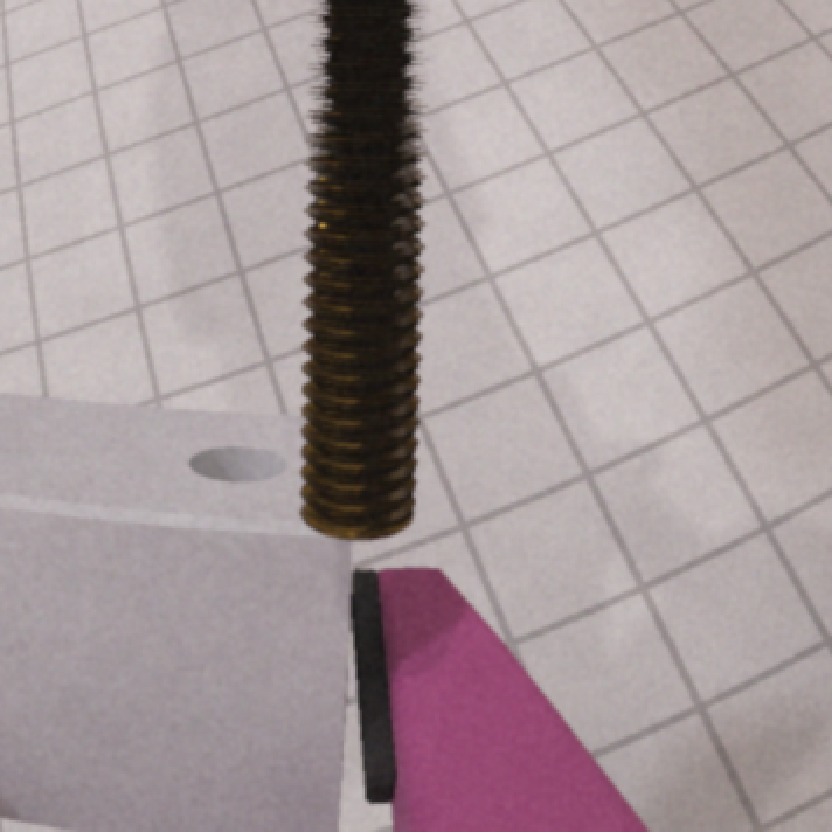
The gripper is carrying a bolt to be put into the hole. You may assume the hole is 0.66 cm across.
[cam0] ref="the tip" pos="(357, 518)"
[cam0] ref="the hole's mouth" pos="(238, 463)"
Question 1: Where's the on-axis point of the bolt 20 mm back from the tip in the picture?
(366, 131)

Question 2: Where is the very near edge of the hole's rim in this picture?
(235, 482)

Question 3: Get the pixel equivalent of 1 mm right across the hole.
15.2

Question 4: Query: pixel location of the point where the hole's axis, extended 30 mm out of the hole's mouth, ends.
(246, 9)

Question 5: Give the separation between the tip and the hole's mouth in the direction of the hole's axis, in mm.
4 mm

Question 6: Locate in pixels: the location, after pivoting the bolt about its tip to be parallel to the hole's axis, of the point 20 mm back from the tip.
(370, 131)

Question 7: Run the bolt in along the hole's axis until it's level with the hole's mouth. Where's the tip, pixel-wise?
(355, 577)

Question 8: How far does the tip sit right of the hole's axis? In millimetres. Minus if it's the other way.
7

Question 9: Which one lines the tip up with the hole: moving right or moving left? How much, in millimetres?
left, 7 mm

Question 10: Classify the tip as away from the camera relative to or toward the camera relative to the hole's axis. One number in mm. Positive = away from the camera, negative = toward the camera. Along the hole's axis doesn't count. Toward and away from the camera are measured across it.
-16

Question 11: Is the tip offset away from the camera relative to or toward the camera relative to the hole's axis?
toward
